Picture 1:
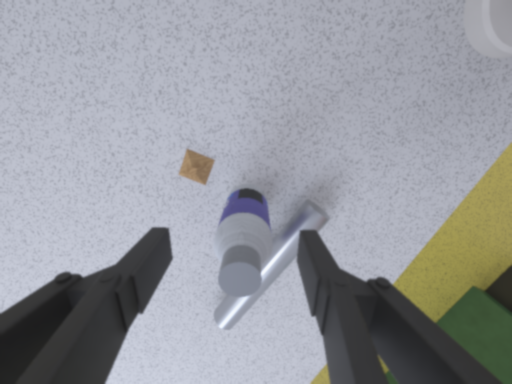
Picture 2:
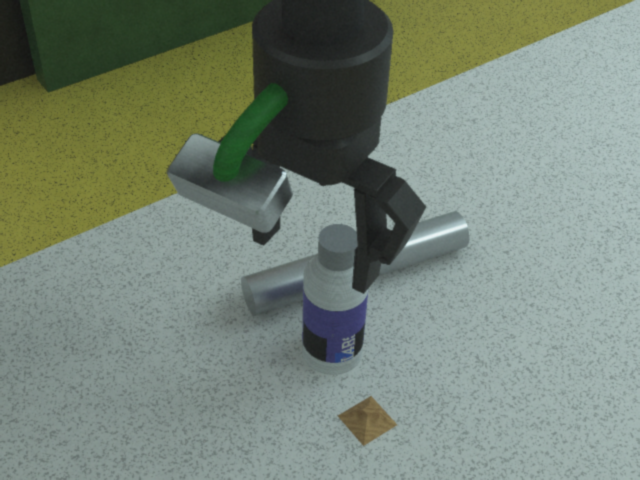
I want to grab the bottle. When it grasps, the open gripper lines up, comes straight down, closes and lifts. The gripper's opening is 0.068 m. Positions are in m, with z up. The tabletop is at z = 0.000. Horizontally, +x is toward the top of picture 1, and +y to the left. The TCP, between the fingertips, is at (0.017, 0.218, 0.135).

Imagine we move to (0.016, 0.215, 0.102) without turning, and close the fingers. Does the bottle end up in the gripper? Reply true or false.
false

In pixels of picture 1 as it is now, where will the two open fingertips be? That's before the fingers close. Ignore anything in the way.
(193, 215) and (293, 217)

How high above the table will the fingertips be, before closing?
0.102 m

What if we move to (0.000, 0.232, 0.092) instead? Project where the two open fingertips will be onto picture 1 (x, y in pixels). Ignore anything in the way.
(175, 229) and (267, 231)

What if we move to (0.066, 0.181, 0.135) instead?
(237, 150) and (385, 153)
